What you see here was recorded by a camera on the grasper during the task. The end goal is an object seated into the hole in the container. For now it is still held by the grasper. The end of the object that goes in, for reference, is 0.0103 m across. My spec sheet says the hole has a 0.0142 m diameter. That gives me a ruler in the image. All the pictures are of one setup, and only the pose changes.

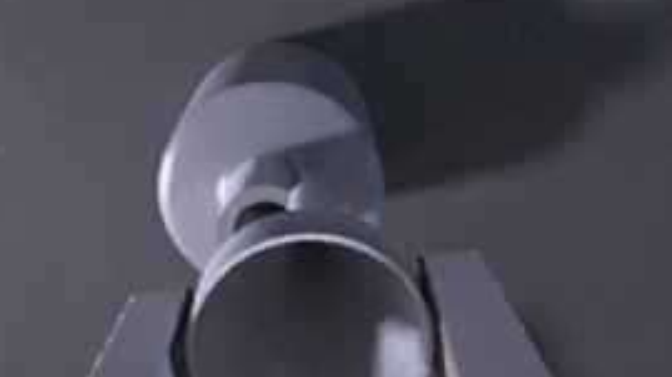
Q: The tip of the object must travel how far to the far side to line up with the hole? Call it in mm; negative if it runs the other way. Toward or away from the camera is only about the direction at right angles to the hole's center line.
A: 8.9
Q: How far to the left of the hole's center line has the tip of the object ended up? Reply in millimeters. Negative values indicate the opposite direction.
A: -8.6
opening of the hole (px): (266, 232)
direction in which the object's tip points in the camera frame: [-0.04, -0.27, 0.96]
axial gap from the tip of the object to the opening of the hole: 2.6 mm

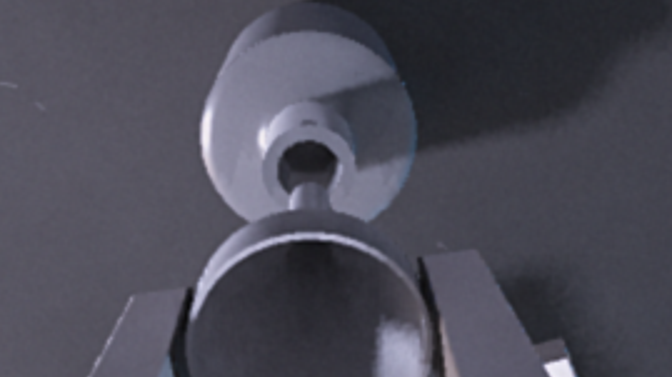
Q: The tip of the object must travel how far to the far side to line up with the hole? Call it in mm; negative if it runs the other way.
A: -1.9
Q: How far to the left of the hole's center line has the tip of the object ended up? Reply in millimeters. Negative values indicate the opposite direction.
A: -0.4
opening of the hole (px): (308, 170)
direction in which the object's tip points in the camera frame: [-0.03, -0.27, 0.96]
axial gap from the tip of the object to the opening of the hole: 14.9 mm

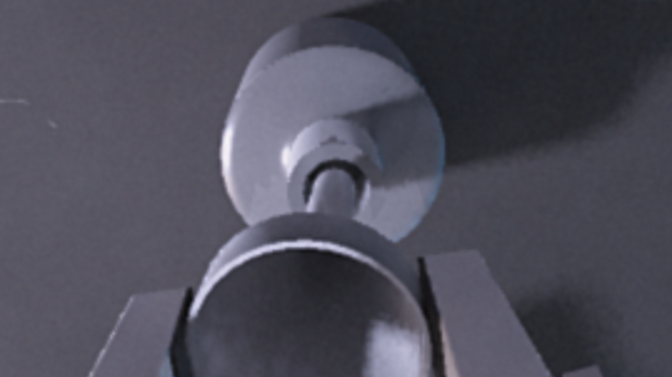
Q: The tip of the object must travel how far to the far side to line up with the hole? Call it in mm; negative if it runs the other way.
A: 2.6
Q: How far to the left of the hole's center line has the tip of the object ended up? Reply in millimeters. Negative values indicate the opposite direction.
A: 0.3
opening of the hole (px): (336, 191)
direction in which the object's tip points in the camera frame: [0.05, -0.33, 0.94]
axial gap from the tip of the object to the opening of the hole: 5.8 mm

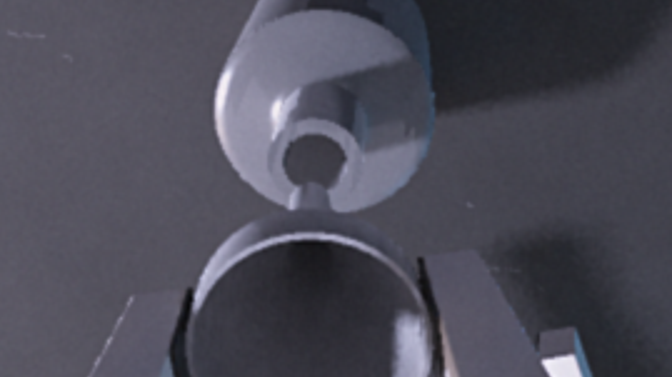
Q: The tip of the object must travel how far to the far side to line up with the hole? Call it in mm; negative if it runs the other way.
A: -2.8
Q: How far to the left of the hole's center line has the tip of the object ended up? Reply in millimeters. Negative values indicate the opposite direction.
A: -0.5
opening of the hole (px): (314, 163)
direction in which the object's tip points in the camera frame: [-0.03, -0.27, 0.96]
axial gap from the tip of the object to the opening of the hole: 12.4 mm

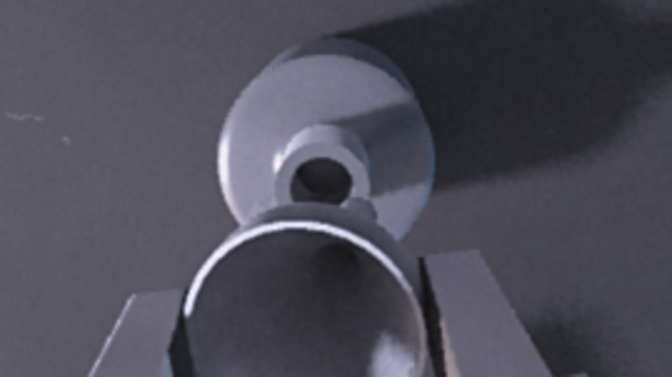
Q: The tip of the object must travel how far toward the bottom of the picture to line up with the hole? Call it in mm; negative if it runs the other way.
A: -3.0
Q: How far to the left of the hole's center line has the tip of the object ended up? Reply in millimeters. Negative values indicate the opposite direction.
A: -7.8
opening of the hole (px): (321, 188)
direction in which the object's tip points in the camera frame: [0.14, -0.20, 0.97]
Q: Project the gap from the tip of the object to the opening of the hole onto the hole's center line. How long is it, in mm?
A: Can't tell exactly when looking along the axis: probably 0 to 18 mm. A side view would settle it.

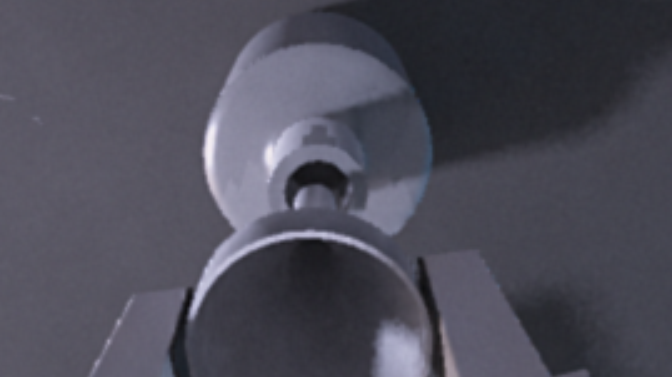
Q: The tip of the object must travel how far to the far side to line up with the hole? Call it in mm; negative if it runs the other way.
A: -1.8
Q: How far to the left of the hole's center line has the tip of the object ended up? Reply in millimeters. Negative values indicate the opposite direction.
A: 0.5
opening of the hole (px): (318, 192)
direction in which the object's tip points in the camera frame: [-0.02, -0.26, 0.97]
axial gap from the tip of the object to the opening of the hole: 1.6 mm

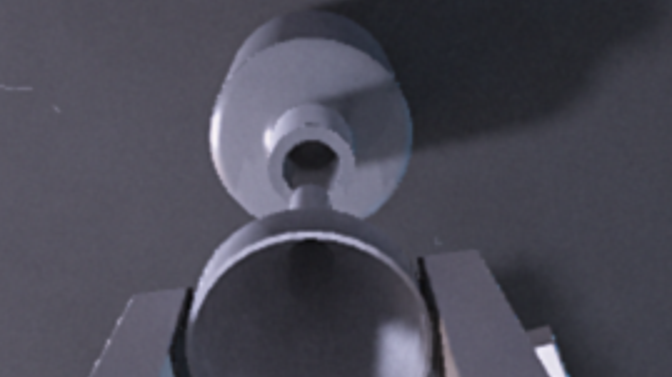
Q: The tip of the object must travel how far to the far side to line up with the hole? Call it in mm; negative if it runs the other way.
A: 1.8
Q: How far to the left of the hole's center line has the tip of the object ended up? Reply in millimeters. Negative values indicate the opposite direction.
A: 0.1
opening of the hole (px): (311, 168)
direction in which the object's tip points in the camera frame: [-0.03, -0.26, 0.96]
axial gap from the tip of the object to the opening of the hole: 29.7 mm

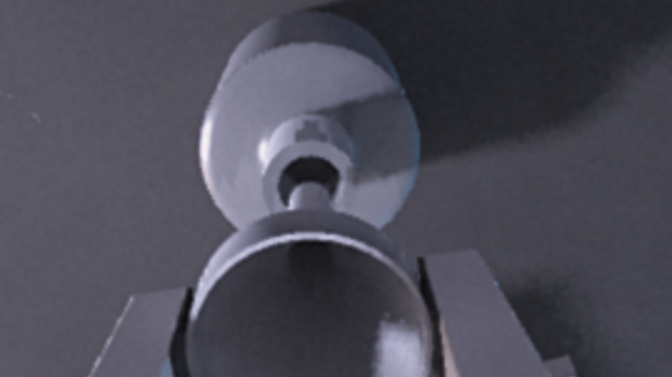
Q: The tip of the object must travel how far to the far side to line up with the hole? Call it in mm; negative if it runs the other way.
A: 0.0
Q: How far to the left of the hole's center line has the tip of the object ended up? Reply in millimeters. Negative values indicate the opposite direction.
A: 0.0
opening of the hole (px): (310, 186)
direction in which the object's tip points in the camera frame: [-0.03, -0.27, 0.96]
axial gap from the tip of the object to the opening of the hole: 9.4 mm
